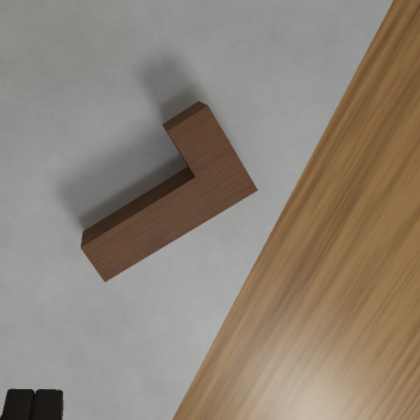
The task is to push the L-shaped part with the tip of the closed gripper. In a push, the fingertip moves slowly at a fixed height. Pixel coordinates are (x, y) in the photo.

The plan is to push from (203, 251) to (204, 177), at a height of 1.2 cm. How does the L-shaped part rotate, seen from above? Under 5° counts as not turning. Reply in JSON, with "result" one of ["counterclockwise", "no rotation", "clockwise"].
{"result": "counterclockwise"}
